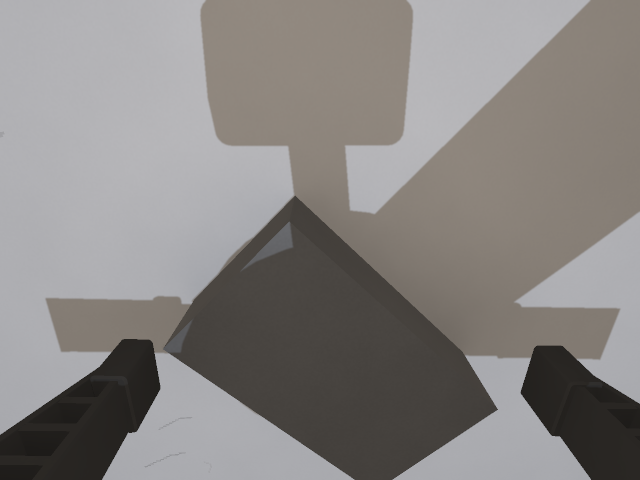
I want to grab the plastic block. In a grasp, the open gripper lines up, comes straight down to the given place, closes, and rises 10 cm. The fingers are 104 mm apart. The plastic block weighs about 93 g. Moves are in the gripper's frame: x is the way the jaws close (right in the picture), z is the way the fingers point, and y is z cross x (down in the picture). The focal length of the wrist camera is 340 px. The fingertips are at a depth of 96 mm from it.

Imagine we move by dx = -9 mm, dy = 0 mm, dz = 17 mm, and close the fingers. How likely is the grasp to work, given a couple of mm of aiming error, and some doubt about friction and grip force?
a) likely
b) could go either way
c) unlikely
b
